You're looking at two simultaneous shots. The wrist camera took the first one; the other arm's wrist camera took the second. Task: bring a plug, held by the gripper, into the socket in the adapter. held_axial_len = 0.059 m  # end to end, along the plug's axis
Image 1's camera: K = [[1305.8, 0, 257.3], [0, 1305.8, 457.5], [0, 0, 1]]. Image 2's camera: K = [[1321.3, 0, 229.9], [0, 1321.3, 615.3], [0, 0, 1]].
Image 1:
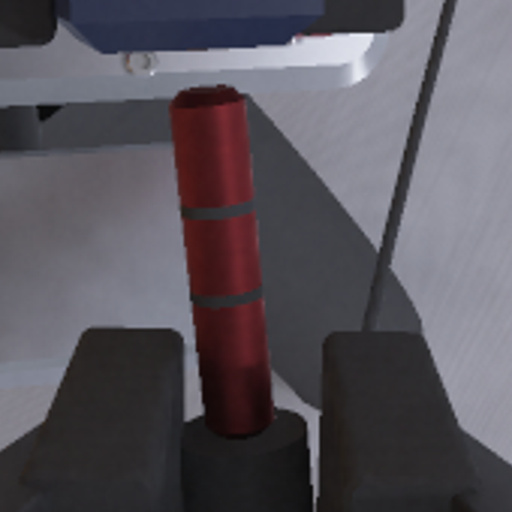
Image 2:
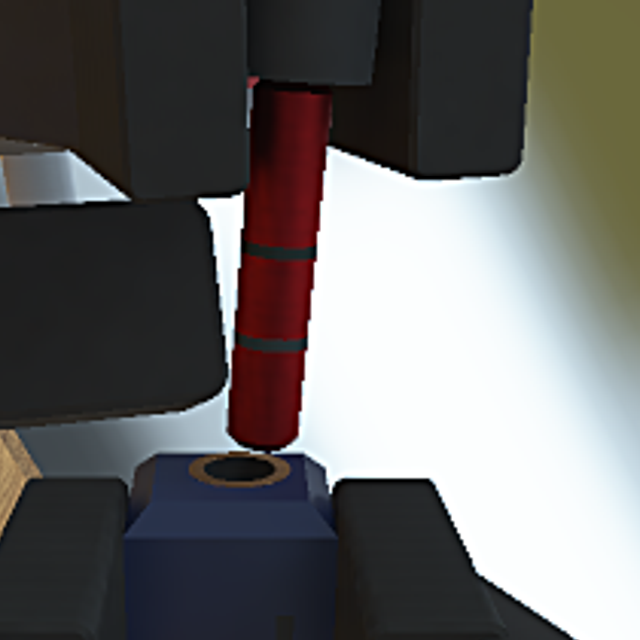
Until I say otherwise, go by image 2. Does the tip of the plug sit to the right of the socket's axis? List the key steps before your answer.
Tip at [261, 443], socket at [239, 469]
Gap along the axis ≈ 3.9 mm
Pushed straight in, it lands at [260, 485]
Its miss has a component of 21.5 px to the right
Scale that way ≈ 11.05 px/mm
Offset = 21.5 / 11.05 = 1.9 mm
=> Yes
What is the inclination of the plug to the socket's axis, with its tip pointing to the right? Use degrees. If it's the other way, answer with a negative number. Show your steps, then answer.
Tip at [261, 443]
30 mm back along its center line: [294, 76]
If it were straight, that would be at [265, 75]
The difference has a component of 28.6 px to the right
At about 12.88 px/mm, that's 28.6 / 12.88 = 2.2 mm
Its rear end leans asin(2.2 / 30) = 4° that way, so its tip points to the left
=> -4
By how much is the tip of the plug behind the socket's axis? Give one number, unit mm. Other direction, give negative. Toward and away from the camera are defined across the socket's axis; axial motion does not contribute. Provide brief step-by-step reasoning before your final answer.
Image 2: tip at [261, 443], socket at [239, 469]
Image 1: tip at [205, 89], socket at [192, 44]
Let g be the gap along the axis, d the offset away from image 2's camera, and s the offset to the right in image 2
s ≈ 1.9 mm
In image 2 it looks 2.3 mm out along the axis: 0.94 g + 0.35 d = 2.3
In image 1 it looks 3.5 mm out along the axis: 1.0 g + 0.09 d - 0.02 s = 3.5
Solving: g = 3.9 mm, d = -3.9 mm
=> -3.9
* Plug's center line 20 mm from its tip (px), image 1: [229, 324]
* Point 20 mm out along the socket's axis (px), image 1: [200, 296]
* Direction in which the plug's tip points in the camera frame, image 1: [-0.09, -0.92, -0.39]
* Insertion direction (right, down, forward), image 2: [0.00, 0.89, 0.45]
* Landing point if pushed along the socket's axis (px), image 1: [204, 39]
